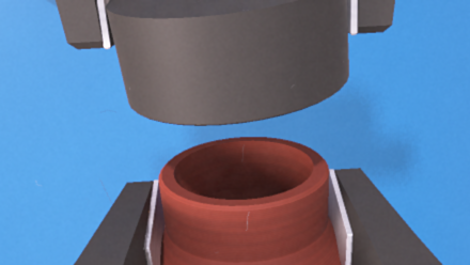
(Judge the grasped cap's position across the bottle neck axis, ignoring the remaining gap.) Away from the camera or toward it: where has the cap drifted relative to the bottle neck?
Toward it

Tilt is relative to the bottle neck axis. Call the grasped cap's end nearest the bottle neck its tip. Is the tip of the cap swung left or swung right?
It's swung right.
